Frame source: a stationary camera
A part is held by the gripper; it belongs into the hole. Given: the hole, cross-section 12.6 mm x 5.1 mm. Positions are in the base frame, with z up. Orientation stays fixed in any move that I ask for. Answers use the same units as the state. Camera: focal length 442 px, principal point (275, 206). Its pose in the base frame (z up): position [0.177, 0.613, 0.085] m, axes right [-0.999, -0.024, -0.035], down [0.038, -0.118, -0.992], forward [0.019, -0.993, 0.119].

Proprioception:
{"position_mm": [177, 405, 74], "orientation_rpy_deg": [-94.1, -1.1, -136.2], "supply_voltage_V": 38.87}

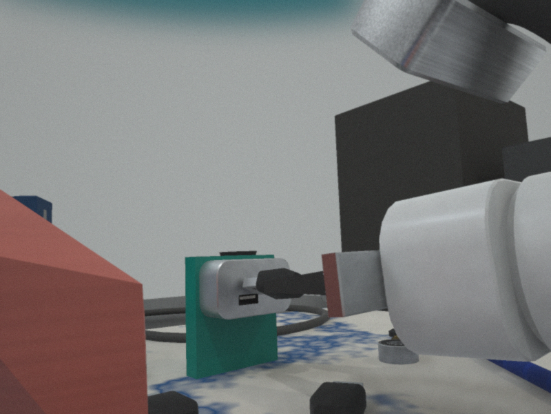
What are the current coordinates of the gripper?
[177, 405, 74]
